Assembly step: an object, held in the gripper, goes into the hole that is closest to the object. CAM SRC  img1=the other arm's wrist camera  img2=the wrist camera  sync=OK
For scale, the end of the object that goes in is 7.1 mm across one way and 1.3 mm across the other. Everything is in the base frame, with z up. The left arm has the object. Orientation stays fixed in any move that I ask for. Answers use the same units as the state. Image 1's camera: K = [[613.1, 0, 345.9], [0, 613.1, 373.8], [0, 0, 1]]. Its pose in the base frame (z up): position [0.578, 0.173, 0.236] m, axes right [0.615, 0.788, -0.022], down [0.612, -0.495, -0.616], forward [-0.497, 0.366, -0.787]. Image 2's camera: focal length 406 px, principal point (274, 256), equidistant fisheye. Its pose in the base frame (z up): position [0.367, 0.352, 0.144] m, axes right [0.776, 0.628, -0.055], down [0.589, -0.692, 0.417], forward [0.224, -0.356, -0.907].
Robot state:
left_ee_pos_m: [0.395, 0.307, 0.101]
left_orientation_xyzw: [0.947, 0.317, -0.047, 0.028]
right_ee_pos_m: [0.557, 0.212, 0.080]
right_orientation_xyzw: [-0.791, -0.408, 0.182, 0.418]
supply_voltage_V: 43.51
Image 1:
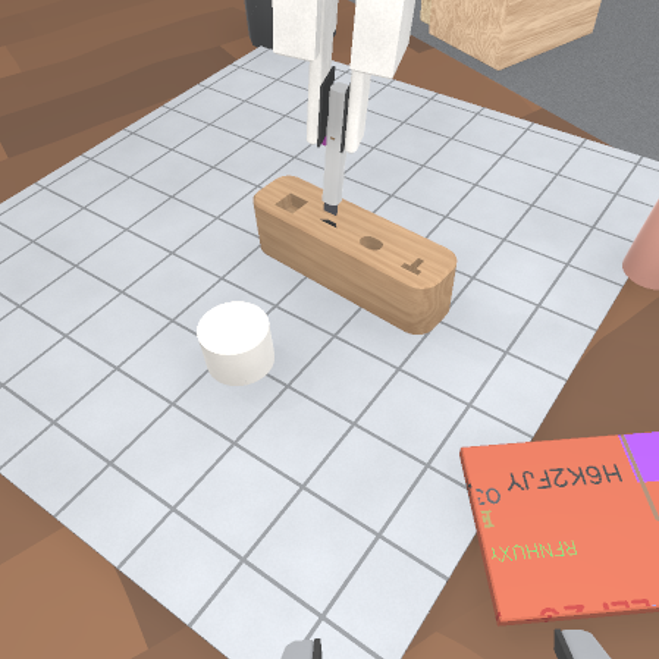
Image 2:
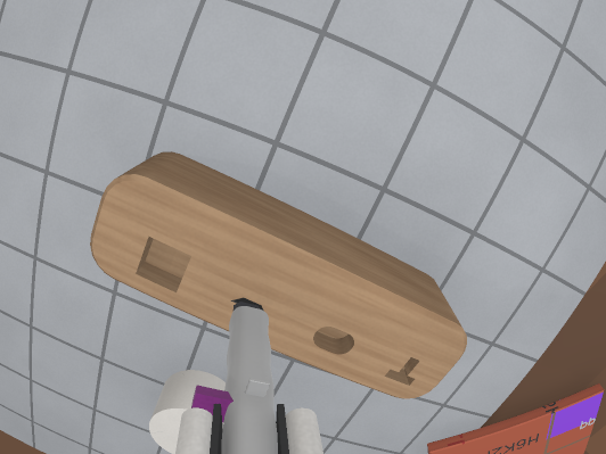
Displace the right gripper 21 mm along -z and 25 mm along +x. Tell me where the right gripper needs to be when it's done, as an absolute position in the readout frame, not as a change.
[0.582, 0.212, 0.059]

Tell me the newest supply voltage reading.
43.51 V

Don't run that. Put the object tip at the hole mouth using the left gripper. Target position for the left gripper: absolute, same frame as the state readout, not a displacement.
[0.396, 0.305, 0.097]
